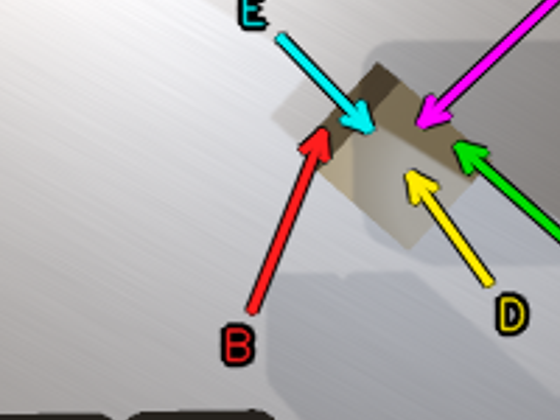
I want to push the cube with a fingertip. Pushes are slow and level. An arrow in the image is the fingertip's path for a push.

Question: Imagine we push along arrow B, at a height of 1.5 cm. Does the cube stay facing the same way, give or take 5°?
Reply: No.
